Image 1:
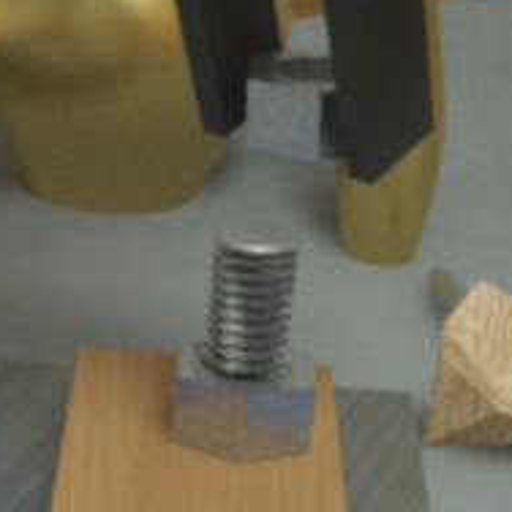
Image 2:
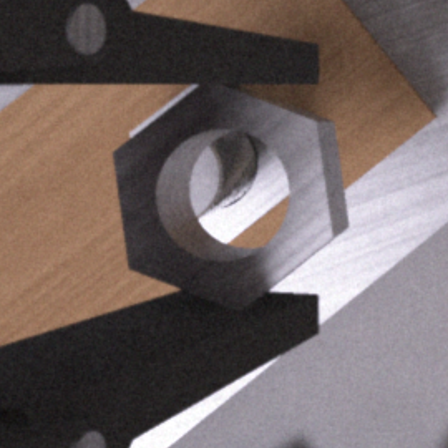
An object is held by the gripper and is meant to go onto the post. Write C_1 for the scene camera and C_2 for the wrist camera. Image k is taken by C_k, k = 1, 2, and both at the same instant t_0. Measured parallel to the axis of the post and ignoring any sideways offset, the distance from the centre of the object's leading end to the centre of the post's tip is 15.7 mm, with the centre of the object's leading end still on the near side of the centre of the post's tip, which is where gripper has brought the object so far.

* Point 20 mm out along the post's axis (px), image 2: [129, 189]
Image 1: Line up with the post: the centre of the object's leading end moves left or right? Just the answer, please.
Left
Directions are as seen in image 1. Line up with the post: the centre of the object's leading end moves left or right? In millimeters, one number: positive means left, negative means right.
9.1
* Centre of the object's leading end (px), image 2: [250, 188]
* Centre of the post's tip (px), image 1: [257, 234]
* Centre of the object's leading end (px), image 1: [315, 138]
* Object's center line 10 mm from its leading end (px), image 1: [317, 87]
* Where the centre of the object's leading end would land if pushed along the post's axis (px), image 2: [270, 178]
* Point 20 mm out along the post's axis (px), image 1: [266, 130]
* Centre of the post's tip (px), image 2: [170, 176]
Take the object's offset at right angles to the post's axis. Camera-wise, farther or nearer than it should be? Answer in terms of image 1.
Farther
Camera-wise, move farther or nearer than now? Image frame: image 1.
Nearer
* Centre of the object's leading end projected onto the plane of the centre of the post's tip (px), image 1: [308, 217]
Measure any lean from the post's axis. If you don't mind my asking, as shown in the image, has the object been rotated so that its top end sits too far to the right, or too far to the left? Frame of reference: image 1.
Its top end sits 3° too far to the left.
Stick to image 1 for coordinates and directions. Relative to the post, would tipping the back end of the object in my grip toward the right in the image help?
Yes
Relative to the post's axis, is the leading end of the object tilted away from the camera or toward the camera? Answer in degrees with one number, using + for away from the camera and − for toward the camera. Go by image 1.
1
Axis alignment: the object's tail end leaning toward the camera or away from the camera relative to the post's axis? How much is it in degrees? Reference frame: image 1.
Toward, 1 degree
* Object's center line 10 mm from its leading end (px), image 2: [230, 193]
